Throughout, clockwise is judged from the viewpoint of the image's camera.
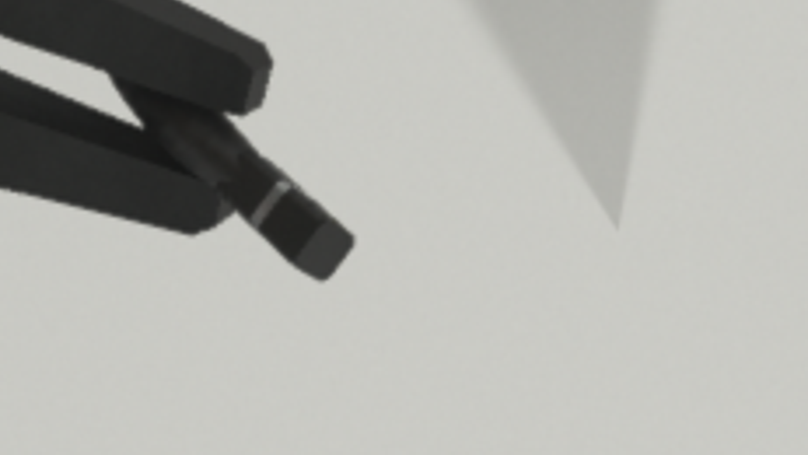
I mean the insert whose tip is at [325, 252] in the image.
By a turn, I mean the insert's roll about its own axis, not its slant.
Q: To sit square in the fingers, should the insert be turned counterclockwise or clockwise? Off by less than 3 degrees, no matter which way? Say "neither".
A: Counterclockwise
